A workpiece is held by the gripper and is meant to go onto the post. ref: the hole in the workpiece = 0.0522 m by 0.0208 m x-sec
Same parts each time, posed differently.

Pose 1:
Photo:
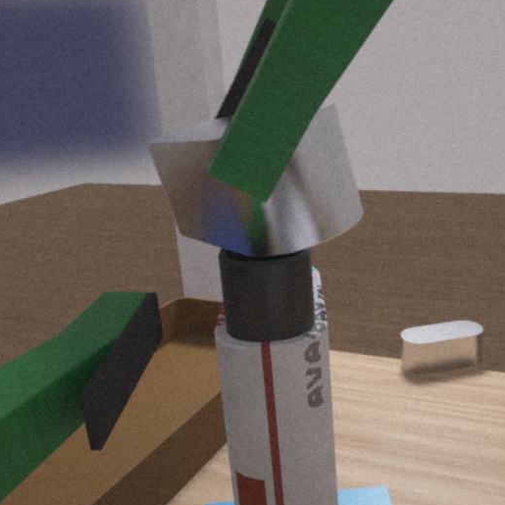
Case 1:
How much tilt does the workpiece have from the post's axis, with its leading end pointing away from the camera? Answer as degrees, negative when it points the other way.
+1

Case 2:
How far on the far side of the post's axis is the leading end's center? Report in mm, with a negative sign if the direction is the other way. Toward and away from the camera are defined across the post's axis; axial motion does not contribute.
-8.5

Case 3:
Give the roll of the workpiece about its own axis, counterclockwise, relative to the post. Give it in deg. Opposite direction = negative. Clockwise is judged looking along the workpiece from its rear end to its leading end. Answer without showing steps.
+30
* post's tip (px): (267, 232)
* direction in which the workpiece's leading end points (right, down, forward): [0.25, 0.92, 0.31]

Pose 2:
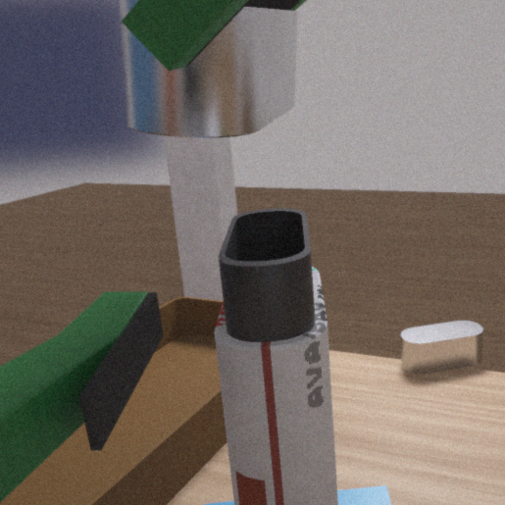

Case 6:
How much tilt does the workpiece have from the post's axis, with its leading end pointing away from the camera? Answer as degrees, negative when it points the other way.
+6

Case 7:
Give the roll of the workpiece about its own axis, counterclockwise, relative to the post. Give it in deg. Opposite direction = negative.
-12
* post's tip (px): (267, 232)
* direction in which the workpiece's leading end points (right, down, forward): [-0.06, 0.93, 0.35]

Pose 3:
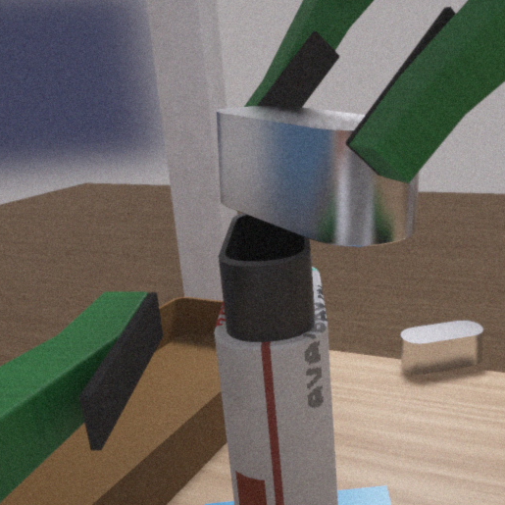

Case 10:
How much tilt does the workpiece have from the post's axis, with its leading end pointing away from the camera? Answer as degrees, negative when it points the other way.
+2

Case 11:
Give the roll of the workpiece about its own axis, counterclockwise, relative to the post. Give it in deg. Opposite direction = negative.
+35
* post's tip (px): (267, 232)
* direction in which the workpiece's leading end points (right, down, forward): [-0.02, 0.95, 0.30]

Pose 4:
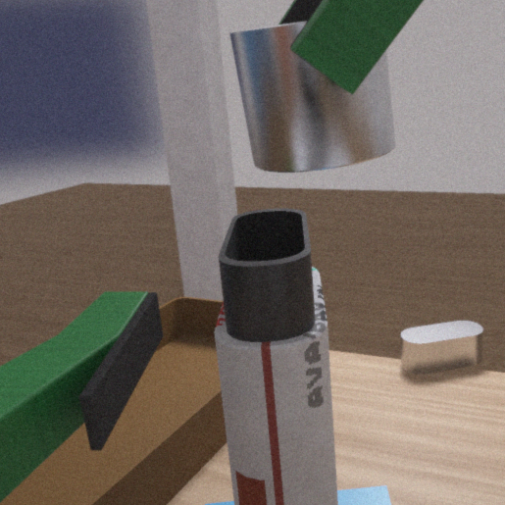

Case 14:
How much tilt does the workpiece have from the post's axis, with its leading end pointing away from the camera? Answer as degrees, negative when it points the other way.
+4

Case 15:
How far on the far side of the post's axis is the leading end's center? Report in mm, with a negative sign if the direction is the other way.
-13.3

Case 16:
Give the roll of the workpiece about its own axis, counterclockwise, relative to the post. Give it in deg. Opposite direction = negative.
-2
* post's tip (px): (267, 232)
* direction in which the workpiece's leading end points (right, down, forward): [0.13, 0.93, 0.35]

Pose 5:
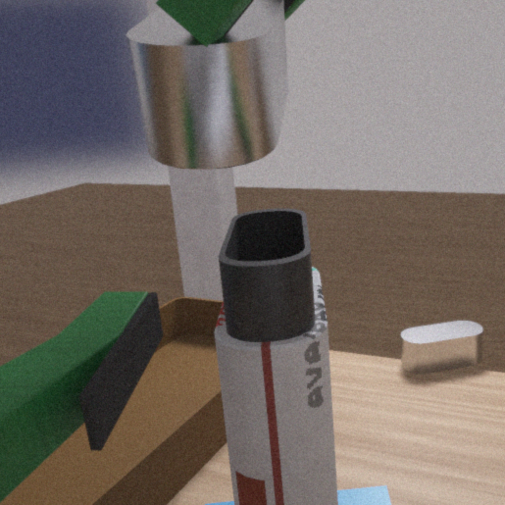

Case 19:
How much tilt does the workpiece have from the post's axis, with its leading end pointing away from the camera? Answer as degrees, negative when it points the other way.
+16

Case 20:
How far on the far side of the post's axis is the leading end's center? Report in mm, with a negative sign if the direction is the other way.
+2.3

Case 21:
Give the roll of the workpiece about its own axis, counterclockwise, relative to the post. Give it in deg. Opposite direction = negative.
-5
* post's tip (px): (267, 232)
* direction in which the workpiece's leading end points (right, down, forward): [0.01, 0.85, 0.52]

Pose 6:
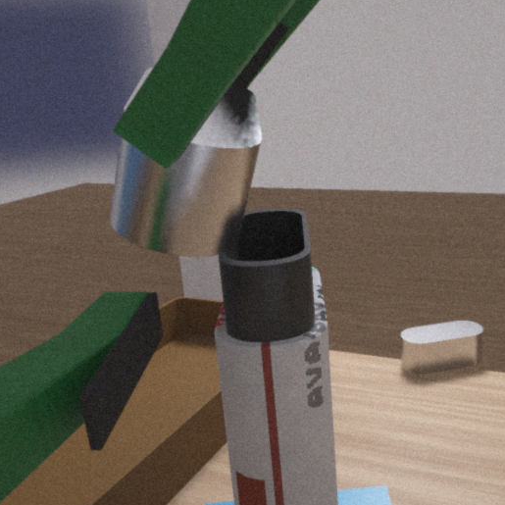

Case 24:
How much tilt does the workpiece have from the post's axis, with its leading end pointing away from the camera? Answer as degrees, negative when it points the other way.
+13

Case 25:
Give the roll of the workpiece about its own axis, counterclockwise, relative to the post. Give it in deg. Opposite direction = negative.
+6
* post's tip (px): (267, 232)
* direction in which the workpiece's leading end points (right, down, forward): [-0.27, 0.87, 0.41]

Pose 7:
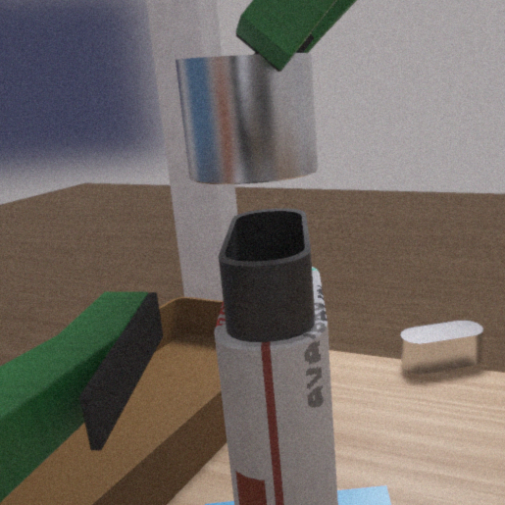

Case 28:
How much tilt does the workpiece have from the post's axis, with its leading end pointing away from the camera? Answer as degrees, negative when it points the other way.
0

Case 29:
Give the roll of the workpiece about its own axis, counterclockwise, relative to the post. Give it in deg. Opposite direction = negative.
0
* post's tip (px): (267, 232)
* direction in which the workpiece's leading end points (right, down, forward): [0.05, 0.96, 0.28]

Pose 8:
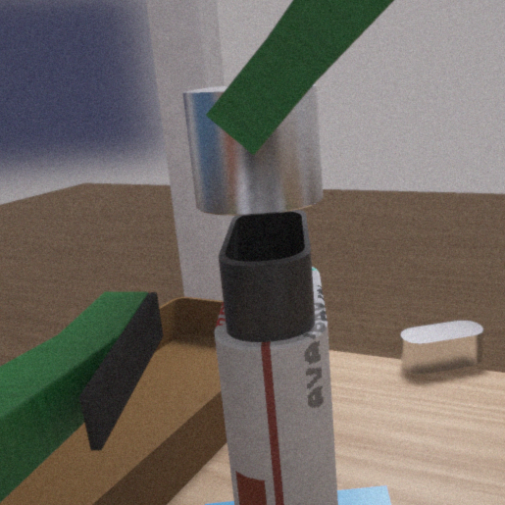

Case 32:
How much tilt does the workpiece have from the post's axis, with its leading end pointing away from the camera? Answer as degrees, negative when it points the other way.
0

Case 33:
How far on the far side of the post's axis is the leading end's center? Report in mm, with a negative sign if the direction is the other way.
0.0

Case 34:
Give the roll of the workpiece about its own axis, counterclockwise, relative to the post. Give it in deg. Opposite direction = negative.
0
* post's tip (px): (267, 232)
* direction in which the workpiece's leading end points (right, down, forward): [0.05, 0.96, 0.28]
